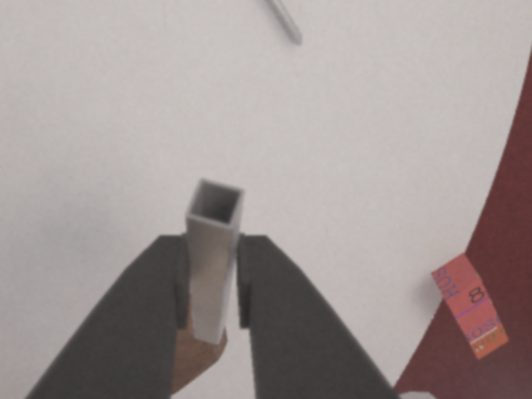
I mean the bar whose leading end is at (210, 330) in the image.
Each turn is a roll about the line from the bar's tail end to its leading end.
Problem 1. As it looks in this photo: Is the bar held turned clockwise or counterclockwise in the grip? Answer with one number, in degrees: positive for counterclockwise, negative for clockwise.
-18
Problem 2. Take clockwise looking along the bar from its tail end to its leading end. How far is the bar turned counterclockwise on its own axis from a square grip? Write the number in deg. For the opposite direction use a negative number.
-18
